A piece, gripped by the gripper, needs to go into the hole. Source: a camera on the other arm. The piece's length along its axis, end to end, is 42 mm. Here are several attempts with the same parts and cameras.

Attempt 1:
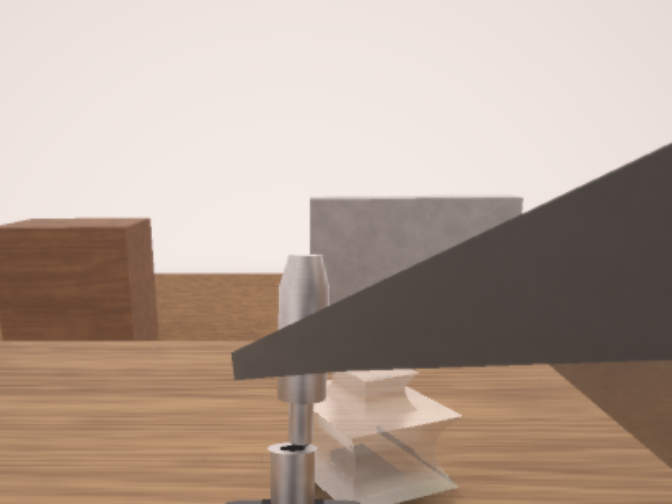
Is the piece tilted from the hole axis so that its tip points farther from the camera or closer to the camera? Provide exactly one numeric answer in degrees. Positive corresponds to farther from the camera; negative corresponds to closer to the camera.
+6.6

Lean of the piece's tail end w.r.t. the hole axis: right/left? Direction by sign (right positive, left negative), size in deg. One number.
+1.6
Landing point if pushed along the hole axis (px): [300, 446]
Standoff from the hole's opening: 0.4 mm

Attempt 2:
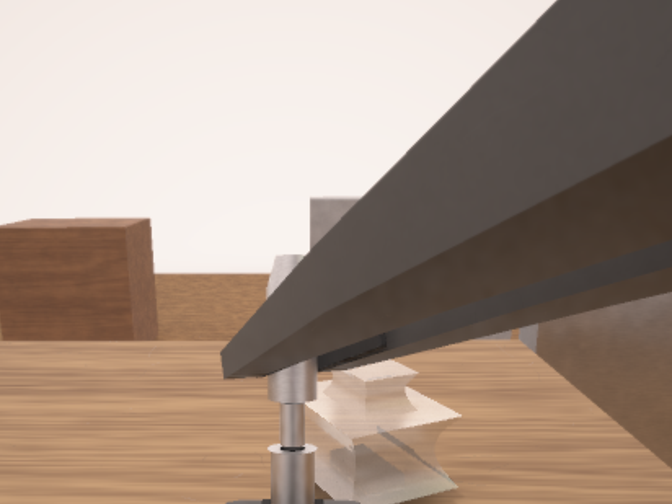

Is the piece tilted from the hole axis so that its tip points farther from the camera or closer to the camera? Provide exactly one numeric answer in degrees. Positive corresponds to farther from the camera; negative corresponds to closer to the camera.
0.0

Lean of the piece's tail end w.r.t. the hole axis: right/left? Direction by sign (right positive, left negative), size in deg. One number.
0.0
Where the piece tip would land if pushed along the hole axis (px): [292, 448]
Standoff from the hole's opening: 0.2 mm

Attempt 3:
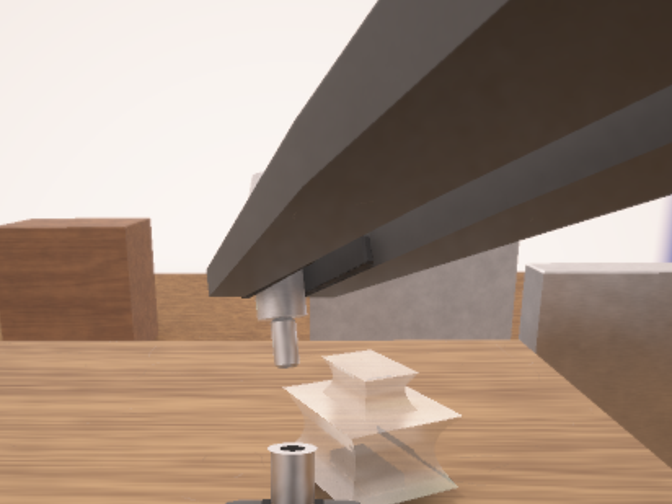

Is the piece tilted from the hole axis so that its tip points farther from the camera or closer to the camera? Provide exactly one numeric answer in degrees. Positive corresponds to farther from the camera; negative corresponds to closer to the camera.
-5.0

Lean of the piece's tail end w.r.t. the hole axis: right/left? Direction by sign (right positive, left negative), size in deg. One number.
-5.6
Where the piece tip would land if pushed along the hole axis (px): [287, 449]
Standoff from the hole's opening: 18.0 mm

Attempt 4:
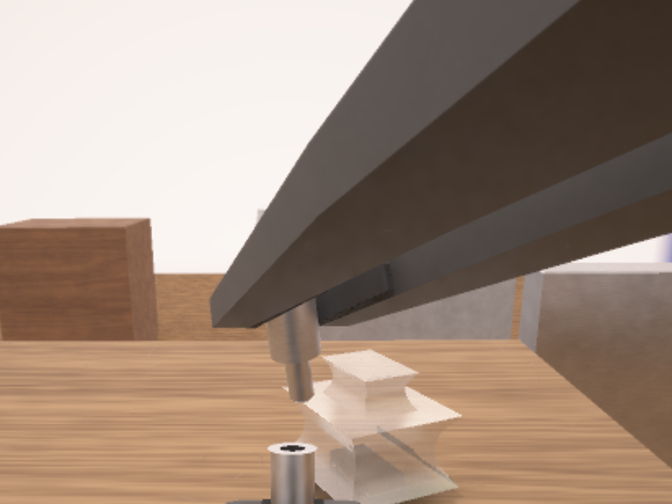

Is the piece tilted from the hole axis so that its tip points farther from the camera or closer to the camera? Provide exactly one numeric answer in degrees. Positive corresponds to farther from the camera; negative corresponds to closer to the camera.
+18.2

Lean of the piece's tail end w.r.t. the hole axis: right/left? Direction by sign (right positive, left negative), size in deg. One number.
-7.0
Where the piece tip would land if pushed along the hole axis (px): [302, 449]
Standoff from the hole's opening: 11.3 mm

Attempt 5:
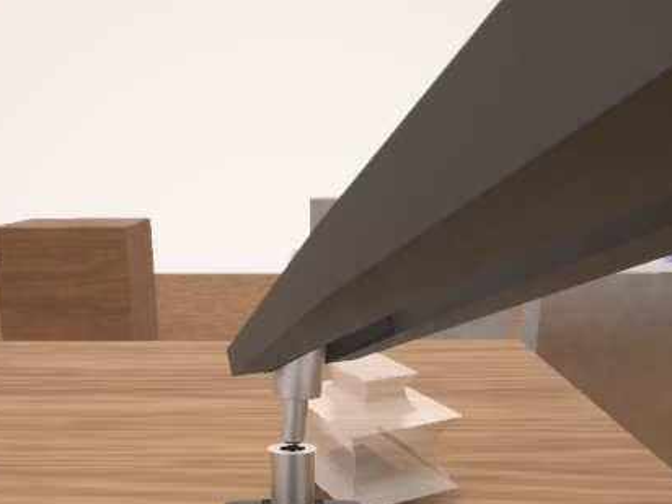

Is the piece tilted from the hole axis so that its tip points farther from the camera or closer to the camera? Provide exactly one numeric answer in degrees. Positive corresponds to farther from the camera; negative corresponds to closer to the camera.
+3.0

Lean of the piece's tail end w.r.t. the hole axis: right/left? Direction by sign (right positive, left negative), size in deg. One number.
+5.3
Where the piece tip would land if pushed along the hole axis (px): [292, 448]
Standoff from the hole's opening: 1.4 mm

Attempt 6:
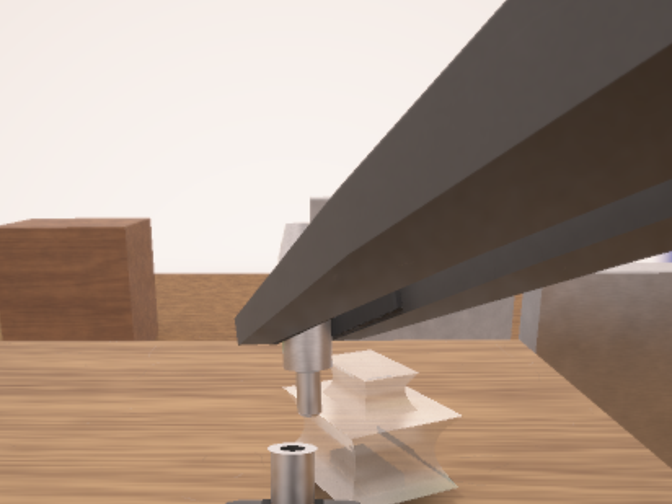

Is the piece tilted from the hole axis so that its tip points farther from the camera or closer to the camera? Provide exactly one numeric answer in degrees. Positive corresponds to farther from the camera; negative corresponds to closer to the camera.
+4.7

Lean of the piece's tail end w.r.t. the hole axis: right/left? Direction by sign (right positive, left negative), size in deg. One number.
-2.2
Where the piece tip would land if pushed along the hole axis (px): [309, 446]
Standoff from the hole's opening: 7.1 mm

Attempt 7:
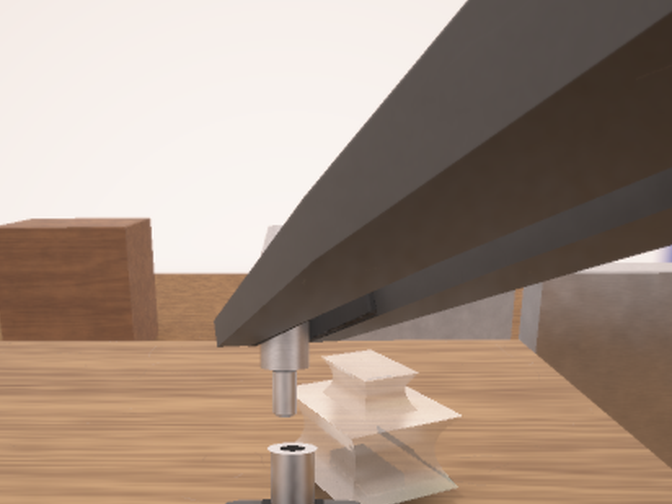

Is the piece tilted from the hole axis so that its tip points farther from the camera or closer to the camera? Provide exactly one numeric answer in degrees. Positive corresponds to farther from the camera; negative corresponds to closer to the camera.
0.0

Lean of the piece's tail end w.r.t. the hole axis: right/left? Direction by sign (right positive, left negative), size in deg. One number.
0.0
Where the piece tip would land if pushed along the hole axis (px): [285, 445]
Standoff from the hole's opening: 6.7 mm

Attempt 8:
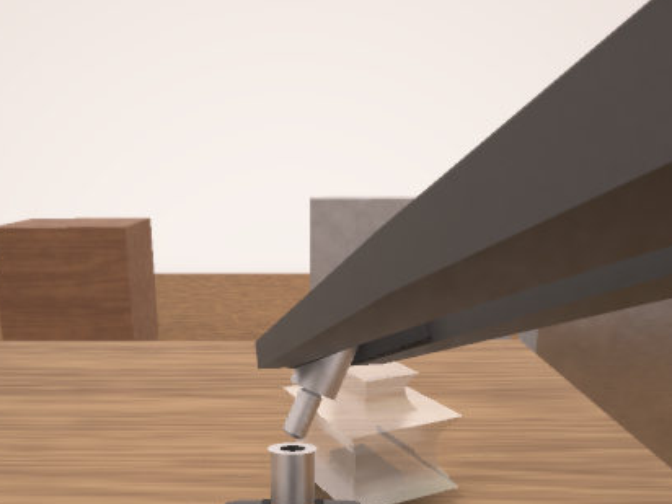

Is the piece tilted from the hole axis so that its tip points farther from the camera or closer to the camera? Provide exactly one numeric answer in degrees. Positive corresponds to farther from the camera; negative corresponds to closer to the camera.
-5.6

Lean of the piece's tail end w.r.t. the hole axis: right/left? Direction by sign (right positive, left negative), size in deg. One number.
+23.6
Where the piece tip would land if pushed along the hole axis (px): [292, 448]
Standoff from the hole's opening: 2.8 mm
